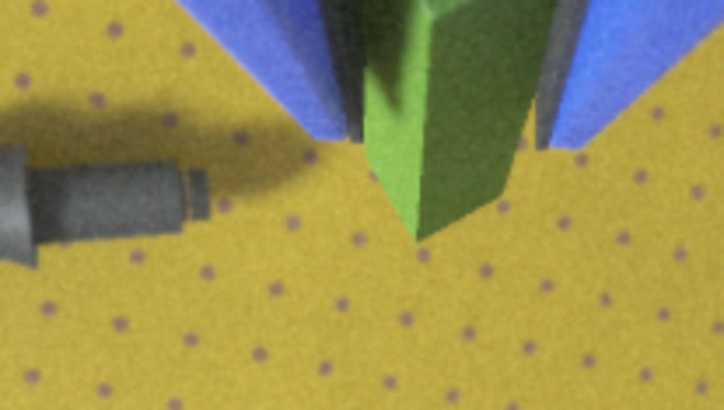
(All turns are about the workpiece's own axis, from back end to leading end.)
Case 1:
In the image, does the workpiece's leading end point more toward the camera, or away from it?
Away

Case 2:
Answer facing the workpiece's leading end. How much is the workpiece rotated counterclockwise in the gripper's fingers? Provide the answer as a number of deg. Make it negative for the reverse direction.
-32
